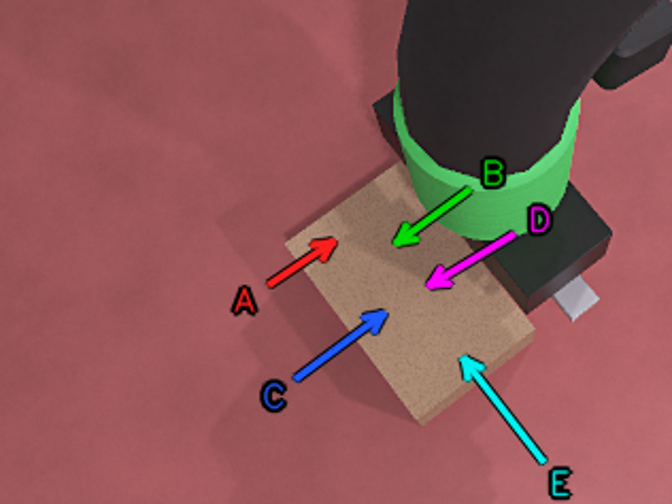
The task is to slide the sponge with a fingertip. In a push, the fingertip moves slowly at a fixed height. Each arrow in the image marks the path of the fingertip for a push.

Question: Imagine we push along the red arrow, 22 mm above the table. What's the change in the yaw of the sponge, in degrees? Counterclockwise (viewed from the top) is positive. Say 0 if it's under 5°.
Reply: -19
